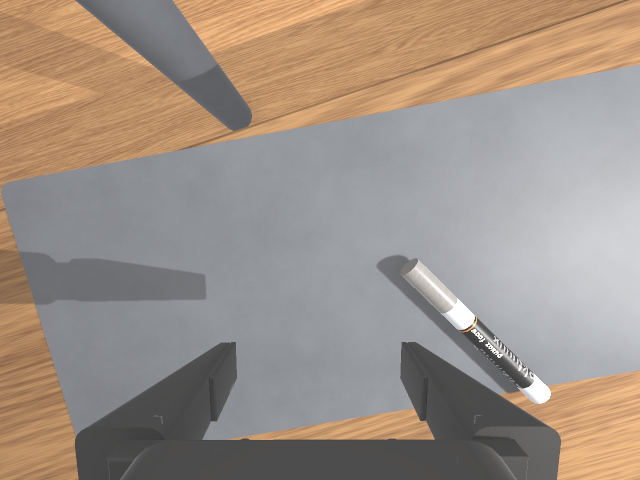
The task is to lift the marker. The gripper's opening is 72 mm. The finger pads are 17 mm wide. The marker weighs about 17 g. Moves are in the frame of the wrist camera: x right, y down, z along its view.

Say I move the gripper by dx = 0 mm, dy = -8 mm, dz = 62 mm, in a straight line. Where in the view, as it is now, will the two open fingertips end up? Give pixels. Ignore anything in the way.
(263, 309) and (373, 309)

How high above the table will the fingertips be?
27 mm

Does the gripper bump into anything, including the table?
No.
